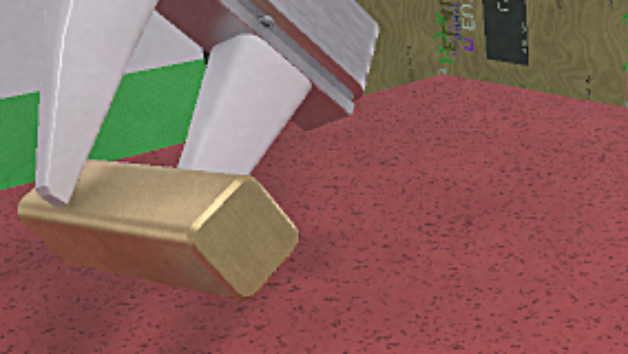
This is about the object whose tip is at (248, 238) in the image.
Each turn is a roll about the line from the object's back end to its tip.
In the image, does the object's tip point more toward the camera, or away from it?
toward
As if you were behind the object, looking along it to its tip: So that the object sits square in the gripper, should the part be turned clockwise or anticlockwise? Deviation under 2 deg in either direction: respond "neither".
clockwise
